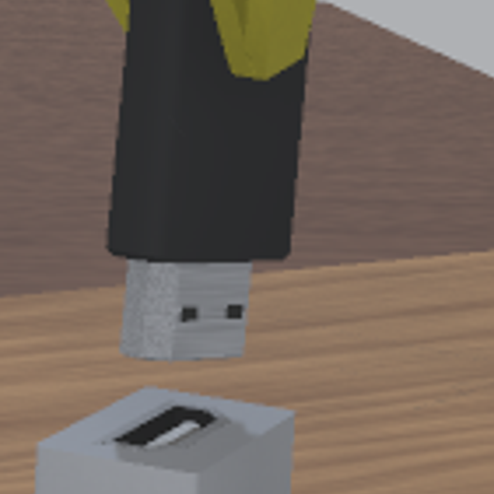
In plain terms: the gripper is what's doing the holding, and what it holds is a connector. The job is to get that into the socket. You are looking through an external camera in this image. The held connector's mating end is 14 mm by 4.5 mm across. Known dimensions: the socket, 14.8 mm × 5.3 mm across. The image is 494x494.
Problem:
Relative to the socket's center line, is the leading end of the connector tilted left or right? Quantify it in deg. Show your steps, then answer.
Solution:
Leading end at (189,356)
20 mm back along its center line: (210,137)
If it were straight, that would be at (202,138)
The difference has a component of 7.5 px right
At about 10.89 px/mm, that's 7.5 / 10.89 = 0.7 mm
Its upper end leans asin(0.7 / 20) = 2° that way, so its leading end points left
So: Left, 2°

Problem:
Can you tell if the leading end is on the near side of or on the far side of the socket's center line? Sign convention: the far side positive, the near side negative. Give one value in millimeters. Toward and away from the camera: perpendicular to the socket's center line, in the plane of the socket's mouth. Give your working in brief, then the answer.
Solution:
Leading end at (189,356), socket at (170,427)
Gap along the axis ≈ 5.8 mm
Pushed straight in, it lands at (185,419)
Its miss has a component of 9.5 px to the far side
Scale that way ≈ 2.87 px/mm
Offset = 9.5 / 2.87 = 3.3 mm
So: 3.3

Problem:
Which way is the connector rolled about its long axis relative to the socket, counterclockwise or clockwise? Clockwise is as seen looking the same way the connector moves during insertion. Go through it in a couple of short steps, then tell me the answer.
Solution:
Across its leading end, its midline runs from (171,351) to (207,360)
Matched to the socket, that would run from (166,352) to (212,359)
So it's rolled about 21° clockwise
So: Clockwise

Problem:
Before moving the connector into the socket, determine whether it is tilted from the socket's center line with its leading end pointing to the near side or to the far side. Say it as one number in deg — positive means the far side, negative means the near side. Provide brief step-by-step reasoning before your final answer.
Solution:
Leading end at (189,356)
20 mm back along its center line: (210,137)
If it were straight, that would be at (202,138)
The difference has a component of 3.2 px to the far side
At about 1.69 px/mm, that's 3.2 / 1.69 = 1.9 mm
Its upper end leans asin(1.9 / 20) = 5° that way, so its leading end points to the near side
So: -5
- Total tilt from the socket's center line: 6°
